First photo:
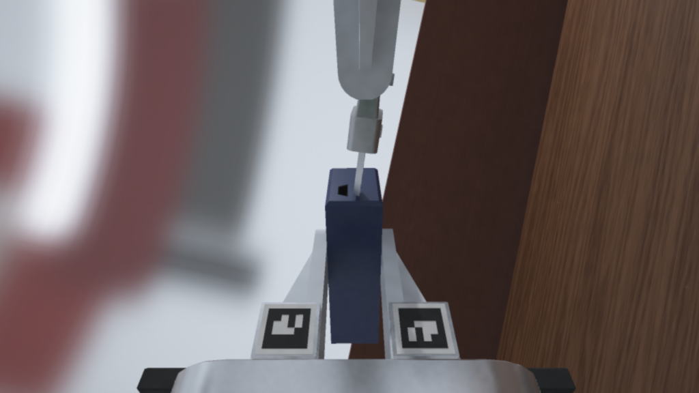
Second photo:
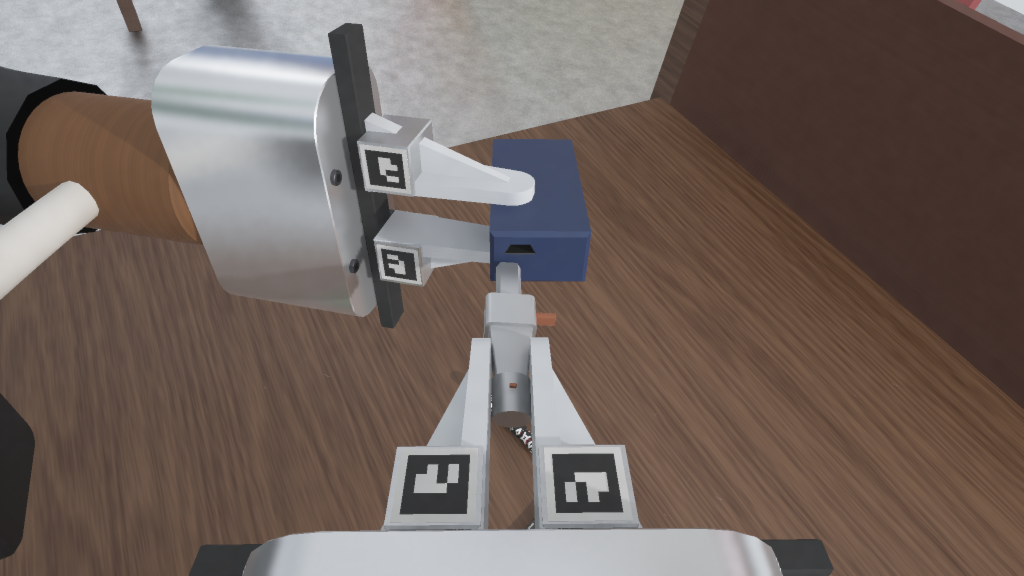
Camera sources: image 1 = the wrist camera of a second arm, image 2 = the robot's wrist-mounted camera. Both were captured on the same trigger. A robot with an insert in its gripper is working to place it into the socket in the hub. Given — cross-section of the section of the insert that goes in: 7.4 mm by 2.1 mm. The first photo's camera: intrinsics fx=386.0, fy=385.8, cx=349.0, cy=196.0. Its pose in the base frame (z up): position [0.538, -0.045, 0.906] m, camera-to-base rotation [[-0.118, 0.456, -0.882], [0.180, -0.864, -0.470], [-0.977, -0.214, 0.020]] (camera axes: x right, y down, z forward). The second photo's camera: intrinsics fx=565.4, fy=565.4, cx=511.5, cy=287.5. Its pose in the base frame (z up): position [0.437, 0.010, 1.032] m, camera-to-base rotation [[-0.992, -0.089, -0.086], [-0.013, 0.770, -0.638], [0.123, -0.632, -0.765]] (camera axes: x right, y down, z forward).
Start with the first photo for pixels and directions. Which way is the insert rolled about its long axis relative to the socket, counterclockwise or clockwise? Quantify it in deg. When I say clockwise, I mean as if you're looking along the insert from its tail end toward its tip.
Clockwise, 5 degrees
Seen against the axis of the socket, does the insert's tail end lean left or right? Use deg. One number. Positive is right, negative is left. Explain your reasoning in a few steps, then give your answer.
Tip at (357, 191)
20 mm back along its center line: (364, 133)
If it were straight, that would be at (356, 133)
The difference has a component of 7.7 px right
At about 3.22 px/mm, that's 7.7 / 3.22 = 2.4 mm
Its tail end leans asin(2.4 / 20) = 7° that way, so its tip points left
=> 7
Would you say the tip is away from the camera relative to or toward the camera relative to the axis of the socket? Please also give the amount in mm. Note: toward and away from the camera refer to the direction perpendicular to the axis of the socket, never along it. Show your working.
The first photo: tip at (357, 191), socket at (343, 190)
The second photo: tip at (508, 264), socket at (520, 249)
Let g be the gap along the axis, d the offset away from the first photo's camera, and s the offset to the right in the first photo
s ≈ 4.7 mm
In the first photo it looks -0.5 mm out along the axis: 0.9 g + 0.44 d - 0.01 s = -0.5
In the second photo it looks -3.7 mm across the axis (right is positive): 1.0 d - 0.04 s = -3.7
Solving: g = 1.2 mm, d = -3.5 mm
=> Toward, 3.5 mm
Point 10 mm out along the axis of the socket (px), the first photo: (342, 163)
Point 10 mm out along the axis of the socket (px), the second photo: (521, 270)
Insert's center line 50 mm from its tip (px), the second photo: (511, 409)
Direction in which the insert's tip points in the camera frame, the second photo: [-0.02, -0.72, 0.69]
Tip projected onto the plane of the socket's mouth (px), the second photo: (508, 262)
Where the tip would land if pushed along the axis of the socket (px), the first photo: (357, 194)
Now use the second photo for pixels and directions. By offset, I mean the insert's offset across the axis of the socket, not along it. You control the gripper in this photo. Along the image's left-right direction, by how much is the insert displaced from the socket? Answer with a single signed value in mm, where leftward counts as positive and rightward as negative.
+3.6 mm
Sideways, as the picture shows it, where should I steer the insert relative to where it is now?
Further right
